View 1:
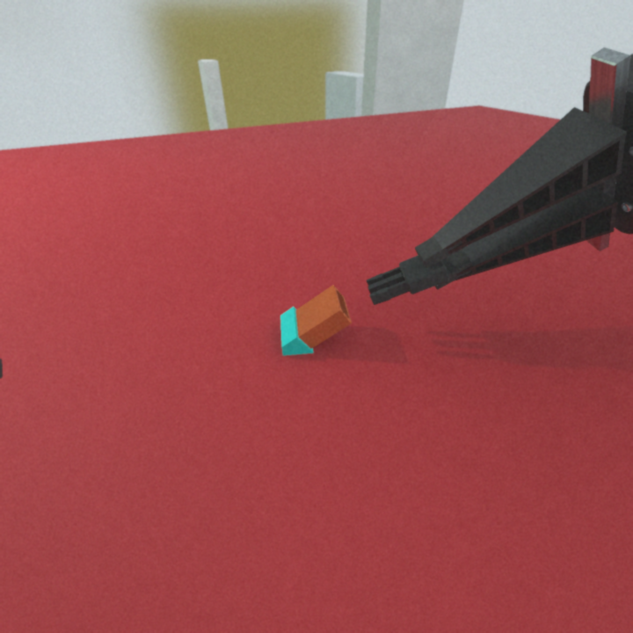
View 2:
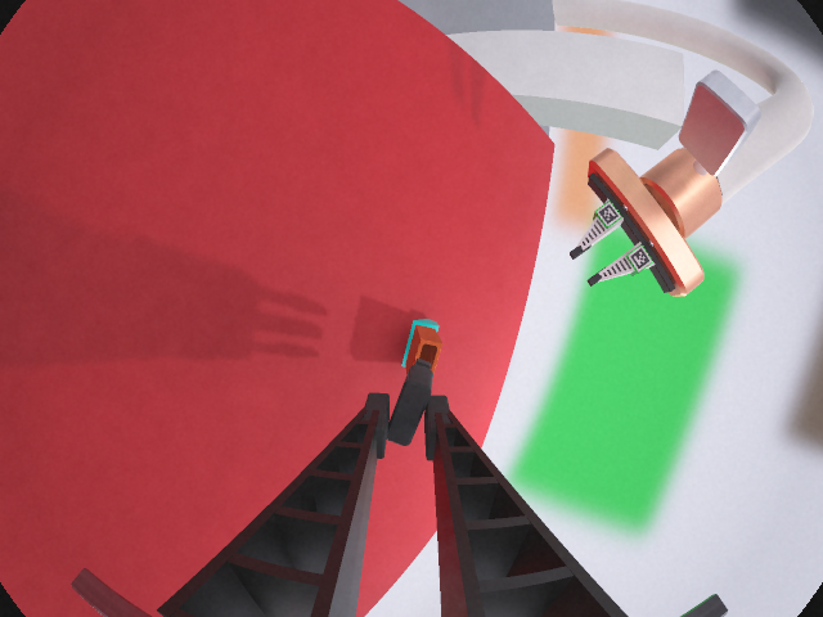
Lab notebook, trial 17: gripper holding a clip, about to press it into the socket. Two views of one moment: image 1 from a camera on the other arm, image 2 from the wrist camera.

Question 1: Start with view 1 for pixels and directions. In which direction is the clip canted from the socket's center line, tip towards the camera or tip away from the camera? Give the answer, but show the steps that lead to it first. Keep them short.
If it were straight, the clip would be seen about 82° from end-on
It's seen about 85° from end-on
Its tail end leans 85 - 82 = 3° away from the camera, so its tip points towards the camera
So: towards
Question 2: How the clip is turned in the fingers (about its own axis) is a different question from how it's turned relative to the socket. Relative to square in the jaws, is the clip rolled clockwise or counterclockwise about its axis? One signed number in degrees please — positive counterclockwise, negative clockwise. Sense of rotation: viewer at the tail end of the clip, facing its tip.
-17
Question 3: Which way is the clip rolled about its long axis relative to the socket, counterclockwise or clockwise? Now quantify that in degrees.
clockwise, 5 degrees
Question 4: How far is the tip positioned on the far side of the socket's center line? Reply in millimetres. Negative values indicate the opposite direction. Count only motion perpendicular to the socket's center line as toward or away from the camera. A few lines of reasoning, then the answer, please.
View 1: tip at (369, 292), socket at (342, 303)
View 2: tip at (417, 378), socket at (425, 364)
Let g be the gap along the axis, d the offset away from view 1's camera, and s the offset downward in view 1
s ≈ 3.5 mm
In view 1 it looks 16.9 mm out along the axis: 0.98 g + 0.22 d = 16.9
In view 2 it looks -5.5 mm across the axis (right is positive): -0.91 d - 0.42 s = -5.5
Solving: g = 16.3 mm, d = 4.4 mm
So: 4.4
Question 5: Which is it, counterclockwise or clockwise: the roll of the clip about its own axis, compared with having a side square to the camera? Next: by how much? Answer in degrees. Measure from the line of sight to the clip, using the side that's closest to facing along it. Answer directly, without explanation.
counterclockwise, 32 degrees
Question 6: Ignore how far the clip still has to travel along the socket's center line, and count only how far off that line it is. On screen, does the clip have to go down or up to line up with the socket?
Up
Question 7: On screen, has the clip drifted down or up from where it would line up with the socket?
Down
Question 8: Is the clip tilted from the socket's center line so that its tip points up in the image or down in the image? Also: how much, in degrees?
up, 11 degrees
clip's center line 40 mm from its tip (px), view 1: (437, 265)
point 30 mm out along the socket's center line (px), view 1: (385, 274)
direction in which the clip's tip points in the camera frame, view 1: [-0.90, 0.36, 0.25]
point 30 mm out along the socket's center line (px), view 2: (432, 390)
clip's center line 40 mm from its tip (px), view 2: (407, 412)
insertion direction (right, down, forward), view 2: [-0.07, -0.20, 0.98]
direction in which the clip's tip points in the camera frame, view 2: [0.10, -0.08, 0.99]
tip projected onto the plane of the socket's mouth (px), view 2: (414, 365)
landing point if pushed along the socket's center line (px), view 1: (346, 307)
